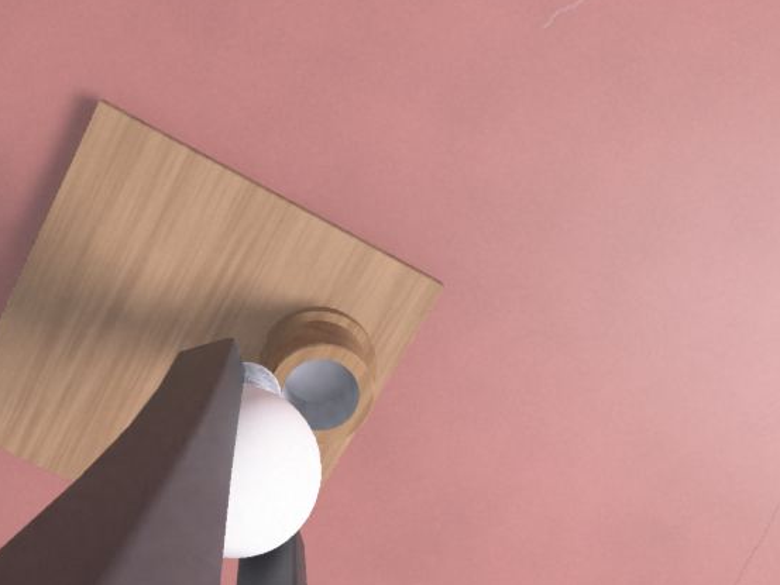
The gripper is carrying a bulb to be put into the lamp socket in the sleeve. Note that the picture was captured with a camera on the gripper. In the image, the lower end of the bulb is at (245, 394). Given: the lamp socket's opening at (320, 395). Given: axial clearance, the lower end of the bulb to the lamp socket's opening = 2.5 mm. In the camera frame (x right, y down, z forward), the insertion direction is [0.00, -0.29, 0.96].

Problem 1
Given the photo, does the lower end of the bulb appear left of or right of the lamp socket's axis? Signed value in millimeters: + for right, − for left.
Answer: -14.4
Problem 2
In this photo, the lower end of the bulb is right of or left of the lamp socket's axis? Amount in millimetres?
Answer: left, 14.4 mm
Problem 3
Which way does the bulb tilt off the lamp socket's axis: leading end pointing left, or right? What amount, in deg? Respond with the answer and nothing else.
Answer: 0 degrees
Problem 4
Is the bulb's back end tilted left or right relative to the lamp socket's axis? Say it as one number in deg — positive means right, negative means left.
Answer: 0
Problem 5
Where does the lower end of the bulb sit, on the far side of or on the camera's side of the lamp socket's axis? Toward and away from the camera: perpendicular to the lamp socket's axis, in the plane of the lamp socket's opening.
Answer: camera's side
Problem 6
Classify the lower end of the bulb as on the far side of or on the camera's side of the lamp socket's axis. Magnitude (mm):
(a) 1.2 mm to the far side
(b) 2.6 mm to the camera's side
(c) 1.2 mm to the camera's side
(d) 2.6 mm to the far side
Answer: c
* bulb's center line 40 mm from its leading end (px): (231, 502)
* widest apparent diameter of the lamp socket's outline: 77 px
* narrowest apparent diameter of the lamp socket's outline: 71 px
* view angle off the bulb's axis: 23 degrees
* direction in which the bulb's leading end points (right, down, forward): [0.00, -0.29, 0.96]
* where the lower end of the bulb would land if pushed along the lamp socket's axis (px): (246, 389)
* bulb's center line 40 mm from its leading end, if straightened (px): (231, 502)
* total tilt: 0 degrees
